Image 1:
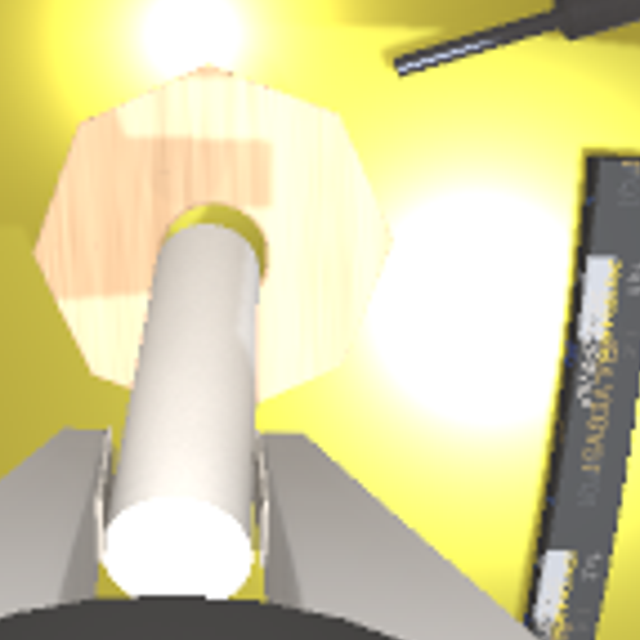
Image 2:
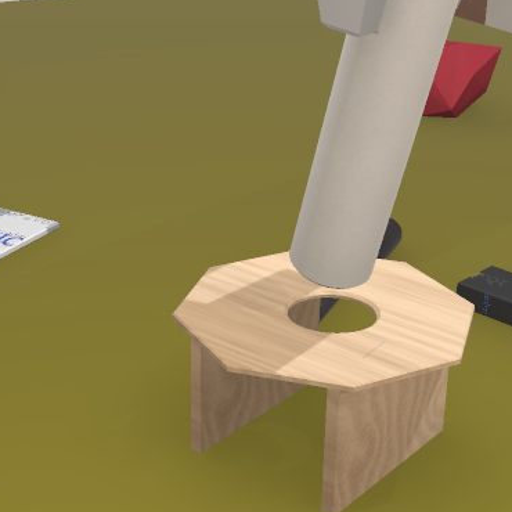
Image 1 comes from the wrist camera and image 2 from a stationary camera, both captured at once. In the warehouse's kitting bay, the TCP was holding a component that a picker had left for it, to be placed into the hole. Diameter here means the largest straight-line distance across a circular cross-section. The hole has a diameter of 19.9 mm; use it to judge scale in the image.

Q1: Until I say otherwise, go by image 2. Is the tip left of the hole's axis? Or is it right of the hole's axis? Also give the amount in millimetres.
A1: 1.0 mm left
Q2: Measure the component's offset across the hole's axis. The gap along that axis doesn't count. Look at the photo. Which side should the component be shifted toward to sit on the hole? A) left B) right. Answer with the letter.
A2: B
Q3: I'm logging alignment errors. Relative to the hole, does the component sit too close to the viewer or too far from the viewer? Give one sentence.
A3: It sits too close to the viewer.
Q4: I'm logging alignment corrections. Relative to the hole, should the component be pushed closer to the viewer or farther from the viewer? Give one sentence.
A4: It should be pushed farther from the viewer.
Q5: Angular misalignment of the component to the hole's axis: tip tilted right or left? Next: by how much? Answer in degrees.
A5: 11 degrees left
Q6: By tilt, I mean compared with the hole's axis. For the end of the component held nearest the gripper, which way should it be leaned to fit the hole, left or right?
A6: left
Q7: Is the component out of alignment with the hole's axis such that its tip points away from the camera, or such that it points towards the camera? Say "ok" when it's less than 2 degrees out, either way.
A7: away
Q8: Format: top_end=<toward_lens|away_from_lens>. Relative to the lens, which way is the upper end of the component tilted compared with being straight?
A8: top_end=toward_lens
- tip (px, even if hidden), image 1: (207, 268)
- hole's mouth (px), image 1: (214, 257)
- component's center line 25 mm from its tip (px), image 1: (199, 341)
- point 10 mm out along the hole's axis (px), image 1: (215, 267)
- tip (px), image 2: (329, 264)
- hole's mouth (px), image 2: (332, 310)
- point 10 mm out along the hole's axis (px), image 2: (334, 270)
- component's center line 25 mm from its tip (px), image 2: (357, 169)
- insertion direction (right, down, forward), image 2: [-0.01, 0.92, 0.39]
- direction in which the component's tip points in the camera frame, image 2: [-0.16, 0.80, 0.58]
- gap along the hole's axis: 11.7 mm
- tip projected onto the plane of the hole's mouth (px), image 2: (327, 312)
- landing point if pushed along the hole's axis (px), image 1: (206, 256)
